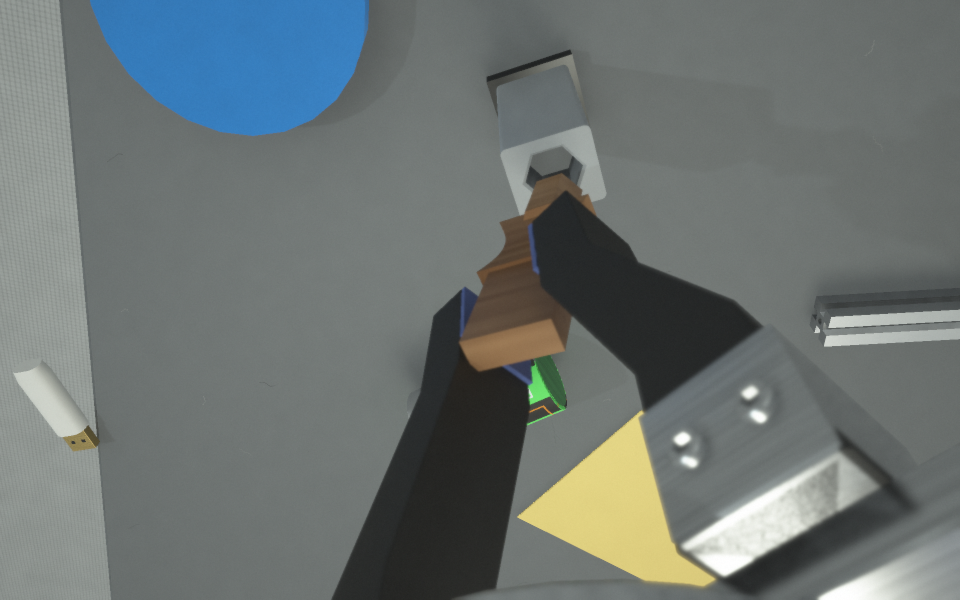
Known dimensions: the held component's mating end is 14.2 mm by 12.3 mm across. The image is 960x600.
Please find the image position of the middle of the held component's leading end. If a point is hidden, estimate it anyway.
[557, 197]
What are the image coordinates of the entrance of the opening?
[554, 174]
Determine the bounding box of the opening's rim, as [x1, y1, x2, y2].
[526, 148, 582, 200]
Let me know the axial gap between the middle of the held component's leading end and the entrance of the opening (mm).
9.2 mm
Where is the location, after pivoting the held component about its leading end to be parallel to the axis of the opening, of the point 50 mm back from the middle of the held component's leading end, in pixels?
[579, 302]
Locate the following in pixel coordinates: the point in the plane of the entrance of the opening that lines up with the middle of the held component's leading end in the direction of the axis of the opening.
[554, 182]
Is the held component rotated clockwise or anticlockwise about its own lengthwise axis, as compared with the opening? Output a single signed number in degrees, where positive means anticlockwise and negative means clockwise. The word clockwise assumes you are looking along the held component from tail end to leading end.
6.2
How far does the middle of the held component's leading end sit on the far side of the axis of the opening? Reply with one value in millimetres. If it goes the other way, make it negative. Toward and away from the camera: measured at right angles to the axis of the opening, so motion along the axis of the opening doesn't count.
2.3
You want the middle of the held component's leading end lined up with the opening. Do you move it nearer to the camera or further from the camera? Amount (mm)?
nearer, 2.3 mm
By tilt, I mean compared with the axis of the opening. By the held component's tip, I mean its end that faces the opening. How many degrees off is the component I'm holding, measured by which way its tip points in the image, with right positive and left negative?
11.2°
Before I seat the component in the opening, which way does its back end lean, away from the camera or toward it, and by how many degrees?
Toward the camera, by 5.7 degrees.
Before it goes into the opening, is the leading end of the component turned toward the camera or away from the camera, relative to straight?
away
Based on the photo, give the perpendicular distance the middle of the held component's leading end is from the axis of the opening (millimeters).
2.3 mm
